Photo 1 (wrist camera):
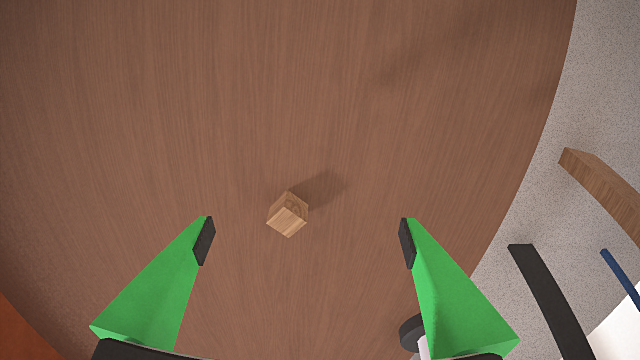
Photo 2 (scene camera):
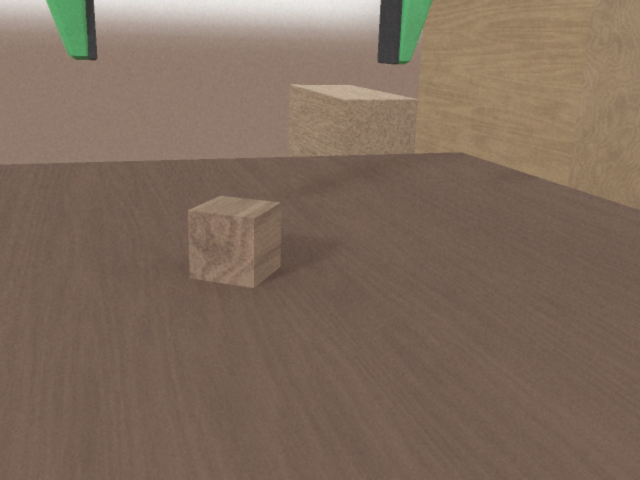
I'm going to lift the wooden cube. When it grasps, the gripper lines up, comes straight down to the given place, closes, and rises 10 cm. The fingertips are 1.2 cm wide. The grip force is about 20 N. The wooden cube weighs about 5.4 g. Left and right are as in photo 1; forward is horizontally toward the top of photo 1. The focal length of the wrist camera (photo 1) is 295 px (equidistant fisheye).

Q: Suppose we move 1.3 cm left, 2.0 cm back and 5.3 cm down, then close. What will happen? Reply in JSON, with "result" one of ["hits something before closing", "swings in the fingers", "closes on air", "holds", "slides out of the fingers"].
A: {"result": "slides out of the fingers"}
